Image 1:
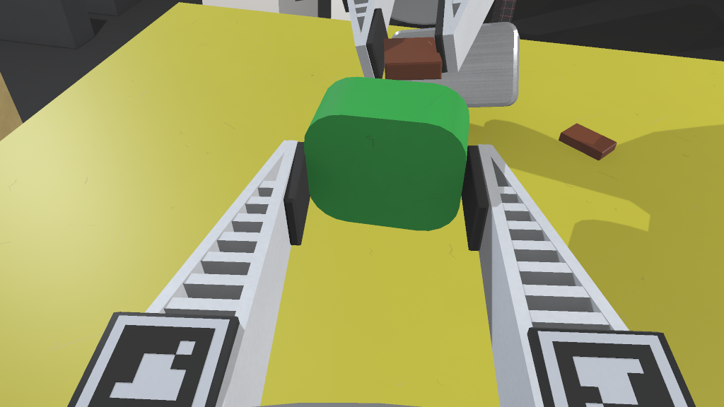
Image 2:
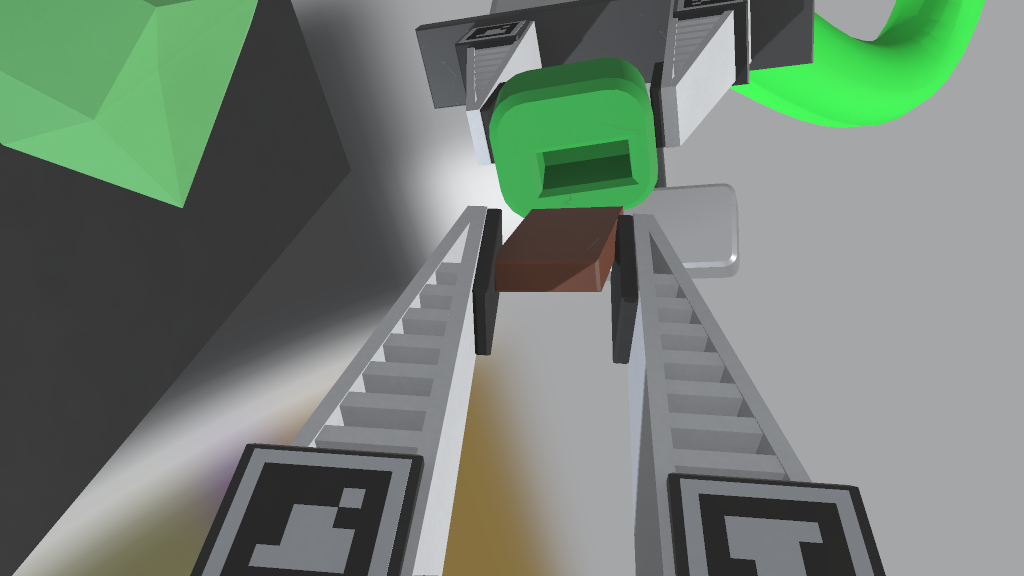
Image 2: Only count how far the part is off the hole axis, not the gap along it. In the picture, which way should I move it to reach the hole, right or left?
right
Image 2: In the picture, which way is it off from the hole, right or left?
left
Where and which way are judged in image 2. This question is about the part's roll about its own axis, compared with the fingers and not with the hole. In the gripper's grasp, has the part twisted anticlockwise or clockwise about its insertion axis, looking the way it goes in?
Anticlockwise
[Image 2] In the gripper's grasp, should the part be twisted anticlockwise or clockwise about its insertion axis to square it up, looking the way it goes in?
Clockwise
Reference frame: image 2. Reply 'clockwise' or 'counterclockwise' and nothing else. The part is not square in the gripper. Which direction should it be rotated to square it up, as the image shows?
clockwise
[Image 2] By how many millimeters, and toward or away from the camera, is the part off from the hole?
2.4 mm toward the camera.
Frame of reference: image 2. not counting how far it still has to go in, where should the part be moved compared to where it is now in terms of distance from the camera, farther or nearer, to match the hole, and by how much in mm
farther, 2.4 mm
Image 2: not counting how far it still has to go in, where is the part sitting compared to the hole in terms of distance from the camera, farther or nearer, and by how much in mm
nearer, 2.4 mm
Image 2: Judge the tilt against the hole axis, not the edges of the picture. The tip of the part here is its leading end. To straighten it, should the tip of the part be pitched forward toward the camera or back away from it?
The tip should be pitched forward toward the camera.
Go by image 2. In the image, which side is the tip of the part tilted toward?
Right
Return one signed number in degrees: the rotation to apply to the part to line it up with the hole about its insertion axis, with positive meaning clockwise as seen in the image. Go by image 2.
-2
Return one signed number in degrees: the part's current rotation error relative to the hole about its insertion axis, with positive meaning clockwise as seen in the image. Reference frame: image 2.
2
